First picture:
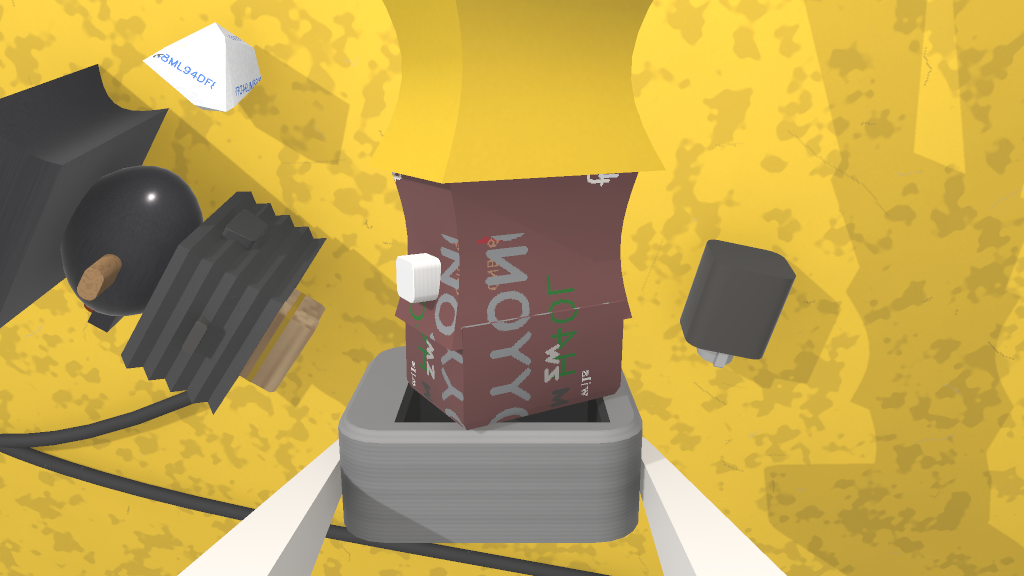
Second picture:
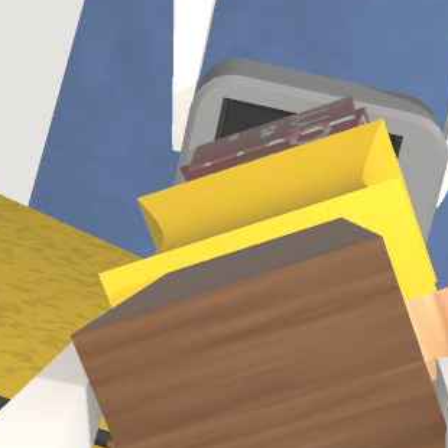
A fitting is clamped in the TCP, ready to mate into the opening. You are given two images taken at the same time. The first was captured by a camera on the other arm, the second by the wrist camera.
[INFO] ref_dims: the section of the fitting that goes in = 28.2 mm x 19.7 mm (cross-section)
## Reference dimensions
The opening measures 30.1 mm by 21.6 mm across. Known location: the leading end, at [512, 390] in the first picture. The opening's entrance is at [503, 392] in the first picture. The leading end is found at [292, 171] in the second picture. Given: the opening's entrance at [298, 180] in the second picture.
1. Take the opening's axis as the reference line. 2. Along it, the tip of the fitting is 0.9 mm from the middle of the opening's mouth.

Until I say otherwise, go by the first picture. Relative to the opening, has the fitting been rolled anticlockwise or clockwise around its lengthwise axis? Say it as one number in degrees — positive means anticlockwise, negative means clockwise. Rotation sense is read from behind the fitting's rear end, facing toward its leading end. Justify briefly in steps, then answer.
Across its leading end, its midline runs from [437, 407] to [579, 375]
Matched to the opening, that would run from [429, 390] to [595, 391]
So it's rolled about 31° anticlockwise
So: 31
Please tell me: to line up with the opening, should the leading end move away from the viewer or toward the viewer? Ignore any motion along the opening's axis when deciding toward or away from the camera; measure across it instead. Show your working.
The first picture: leading end at [512, 390], opening at [503, 392]
The second picture: leading end at [292, 171], opening at [298, 180]
Let g be the gap along the axis, d the offset away from the first picture's camera, and s the offset to the right in the first picture
s ≈ 1.5 mm
In the first picture it looks 0.2 mm out along the axis: 0.93 g + 0.38 d = 0.2
In the second picture it looks -1.6 mm out along the axis: 0.29 g + 0.94 d - 0.2 s = -1.6
Solving: g = 0.9 mm, d = -1.7 mm
So: away
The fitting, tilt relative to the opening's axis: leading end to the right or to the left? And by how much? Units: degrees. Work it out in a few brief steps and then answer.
Leading end at [512, 390]
50 mm back along its center line: [515, 67]
If it were straight, that would be at [512, 67]
The difference has a component of 2.8 px to the right
At about 6.91 px/mm, that's 2.8 / 6.91 = 0.4 mm
Its rear end leans asin(0.4 / 50) = 0° that way
So: 0 degrees
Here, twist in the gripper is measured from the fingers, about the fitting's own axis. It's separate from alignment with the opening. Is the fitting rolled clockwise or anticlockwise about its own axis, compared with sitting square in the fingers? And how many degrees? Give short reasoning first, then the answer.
Across its leading end, its midline runs from [437, 407] to [579, 375]
Square in the fingers, that would run from [429, 397] to [592, 384]
So it's rolled about 19° anticlockwise
So: 19 degrees anticlockwise
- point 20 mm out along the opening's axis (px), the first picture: [502, 273]
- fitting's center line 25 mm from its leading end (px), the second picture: [289, 216]
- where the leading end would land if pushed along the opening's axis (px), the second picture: [292, 169]
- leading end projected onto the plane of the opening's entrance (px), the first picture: [512, 396]
